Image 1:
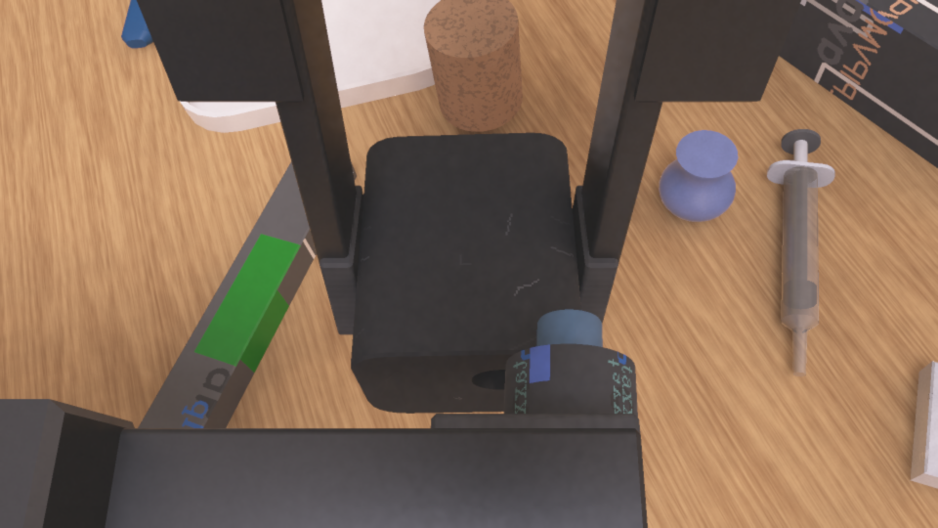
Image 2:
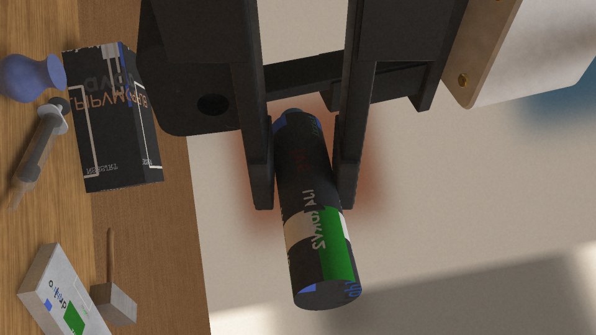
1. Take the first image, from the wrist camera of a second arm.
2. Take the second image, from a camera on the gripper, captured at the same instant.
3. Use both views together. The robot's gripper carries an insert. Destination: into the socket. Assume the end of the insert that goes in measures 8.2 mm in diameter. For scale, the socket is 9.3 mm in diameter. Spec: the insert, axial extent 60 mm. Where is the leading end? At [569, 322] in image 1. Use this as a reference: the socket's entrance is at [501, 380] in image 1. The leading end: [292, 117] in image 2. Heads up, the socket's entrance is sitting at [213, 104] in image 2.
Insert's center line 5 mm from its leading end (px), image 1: [569, 359]
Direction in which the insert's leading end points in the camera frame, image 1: [0.06, -0.88, 0.47]
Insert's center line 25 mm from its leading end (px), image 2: [304, 179]
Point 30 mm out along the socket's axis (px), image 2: [217, 189]
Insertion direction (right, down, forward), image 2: [-0.15, -0.80, 0.59]
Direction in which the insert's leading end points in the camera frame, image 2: [-0.14, -0.76, 0.64]
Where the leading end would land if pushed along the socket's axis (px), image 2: [292, 115]
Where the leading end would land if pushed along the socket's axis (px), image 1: [569, 317]
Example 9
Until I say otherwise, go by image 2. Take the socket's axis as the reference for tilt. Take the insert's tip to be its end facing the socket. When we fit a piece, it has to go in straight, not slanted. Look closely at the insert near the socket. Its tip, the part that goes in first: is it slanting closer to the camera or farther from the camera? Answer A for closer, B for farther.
B
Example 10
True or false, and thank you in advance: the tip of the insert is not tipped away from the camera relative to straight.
False
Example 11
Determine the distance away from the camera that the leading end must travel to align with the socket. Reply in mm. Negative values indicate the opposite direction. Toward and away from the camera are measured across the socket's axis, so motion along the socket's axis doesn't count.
-8.6
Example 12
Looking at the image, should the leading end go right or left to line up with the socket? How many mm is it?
23.3 mm left
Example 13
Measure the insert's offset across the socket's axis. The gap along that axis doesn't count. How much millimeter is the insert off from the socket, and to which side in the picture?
23.3 mm to the right
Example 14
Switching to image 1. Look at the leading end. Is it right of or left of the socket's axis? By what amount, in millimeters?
10.0 mm right
